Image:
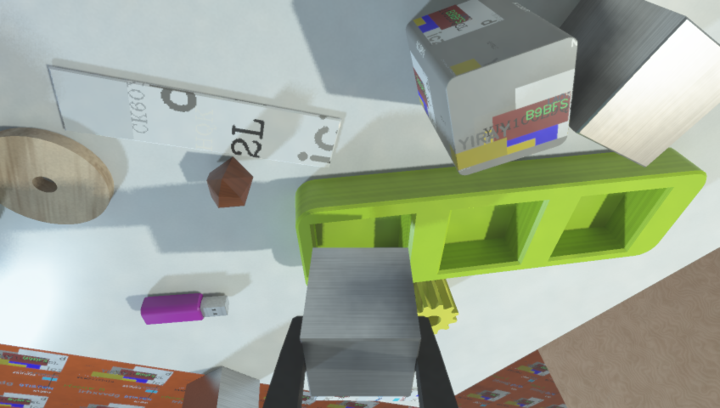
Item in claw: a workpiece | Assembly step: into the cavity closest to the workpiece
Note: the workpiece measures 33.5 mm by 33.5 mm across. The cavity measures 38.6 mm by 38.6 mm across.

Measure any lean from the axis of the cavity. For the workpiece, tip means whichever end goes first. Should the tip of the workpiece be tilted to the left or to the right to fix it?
The tip should be tilted to the left.
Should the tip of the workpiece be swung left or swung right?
It should be swung left.
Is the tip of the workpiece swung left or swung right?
It's swung right.
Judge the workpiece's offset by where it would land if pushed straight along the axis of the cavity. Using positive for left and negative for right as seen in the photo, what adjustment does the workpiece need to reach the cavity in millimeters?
-3 mm
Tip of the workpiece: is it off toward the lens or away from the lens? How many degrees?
Away from the lens, 5°
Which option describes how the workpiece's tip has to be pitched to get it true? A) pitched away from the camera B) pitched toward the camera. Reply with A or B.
B
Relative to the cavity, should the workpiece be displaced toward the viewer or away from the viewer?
Away from the viewer
